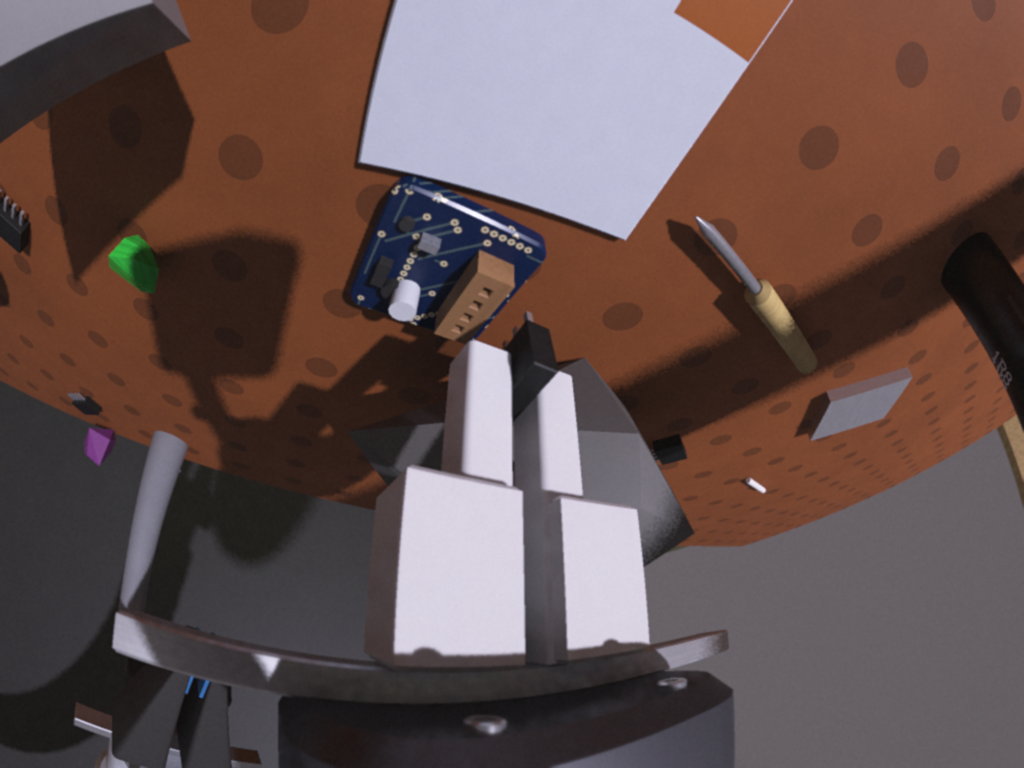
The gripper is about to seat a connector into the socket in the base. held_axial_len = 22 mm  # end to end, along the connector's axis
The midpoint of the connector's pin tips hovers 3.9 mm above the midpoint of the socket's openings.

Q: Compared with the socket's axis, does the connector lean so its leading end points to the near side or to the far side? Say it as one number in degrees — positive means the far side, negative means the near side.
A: 11
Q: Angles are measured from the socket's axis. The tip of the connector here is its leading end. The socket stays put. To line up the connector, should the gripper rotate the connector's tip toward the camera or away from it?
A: Rotate the tip 11° toward the camera.
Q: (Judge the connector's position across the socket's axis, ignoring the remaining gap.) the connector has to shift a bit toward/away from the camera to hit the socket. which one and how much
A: toward, 4.3 mm
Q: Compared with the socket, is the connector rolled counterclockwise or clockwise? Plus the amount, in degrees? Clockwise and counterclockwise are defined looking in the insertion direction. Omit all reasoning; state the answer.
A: 0°
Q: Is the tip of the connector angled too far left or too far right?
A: Too far left
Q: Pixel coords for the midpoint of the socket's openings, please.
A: [471, 311]
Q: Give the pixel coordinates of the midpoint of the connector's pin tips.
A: [511, 335]
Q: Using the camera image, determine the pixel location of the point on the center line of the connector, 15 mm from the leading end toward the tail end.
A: [516, 378]
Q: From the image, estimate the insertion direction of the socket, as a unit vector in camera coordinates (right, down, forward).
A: [-0.01, -0.83, 0.55]
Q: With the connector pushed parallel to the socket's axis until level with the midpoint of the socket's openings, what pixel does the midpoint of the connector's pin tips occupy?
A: [511, 324]
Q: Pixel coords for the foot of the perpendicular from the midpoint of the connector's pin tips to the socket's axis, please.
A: [470, 323]
